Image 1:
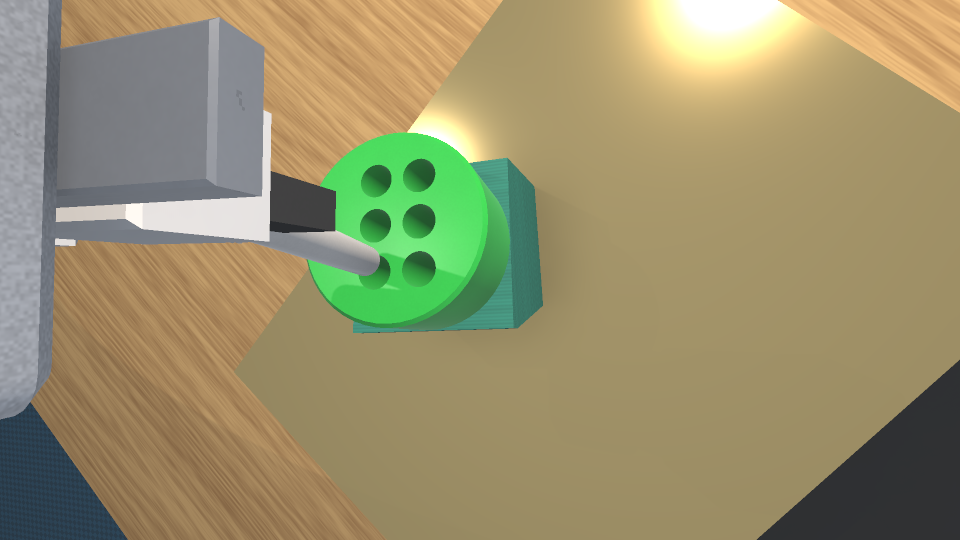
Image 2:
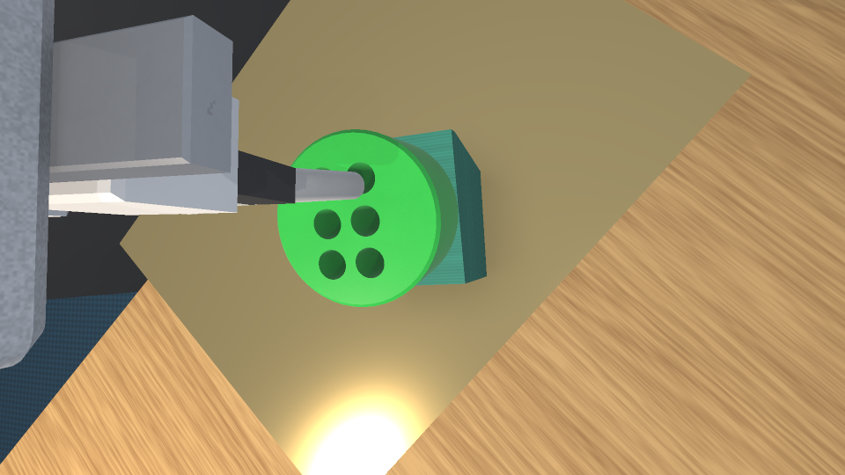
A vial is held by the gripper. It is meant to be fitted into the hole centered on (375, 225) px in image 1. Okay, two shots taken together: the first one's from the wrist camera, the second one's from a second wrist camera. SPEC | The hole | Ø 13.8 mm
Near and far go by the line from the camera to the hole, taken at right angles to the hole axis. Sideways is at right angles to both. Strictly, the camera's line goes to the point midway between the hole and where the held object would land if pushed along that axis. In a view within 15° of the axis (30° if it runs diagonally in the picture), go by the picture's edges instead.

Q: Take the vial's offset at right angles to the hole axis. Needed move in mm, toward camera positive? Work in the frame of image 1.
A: -6.8 mm
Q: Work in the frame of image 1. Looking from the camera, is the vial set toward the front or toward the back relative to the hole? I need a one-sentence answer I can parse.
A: It is set toward the front.
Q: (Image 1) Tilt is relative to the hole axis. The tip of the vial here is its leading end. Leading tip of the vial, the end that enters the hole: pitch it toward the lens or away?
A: Toward the lens
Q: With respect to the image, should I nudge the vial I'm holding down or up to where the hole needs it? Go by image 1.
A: up
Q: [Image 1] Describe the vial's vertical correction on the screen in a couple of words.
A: Move it up
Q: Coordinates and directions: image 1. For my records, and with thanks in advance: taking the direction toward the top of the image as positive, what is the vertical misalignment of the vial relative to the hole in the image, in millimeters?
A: -14.0 mm
